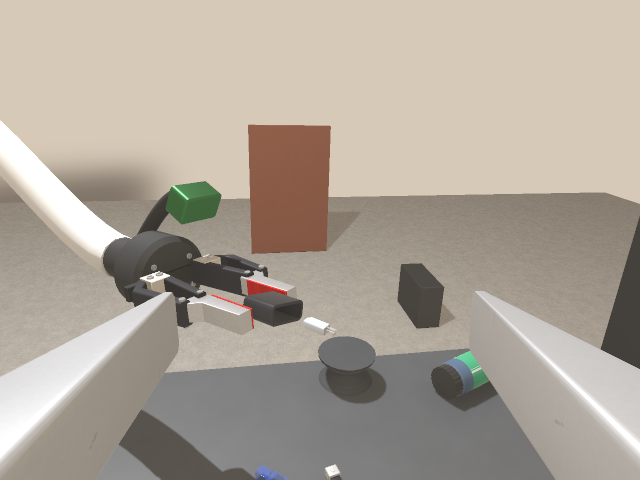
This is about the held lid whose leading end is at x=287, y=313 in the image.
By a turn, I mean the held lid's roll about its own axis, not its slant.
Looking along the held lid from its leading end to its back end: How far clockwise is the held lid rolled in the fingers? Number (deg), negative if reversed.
14
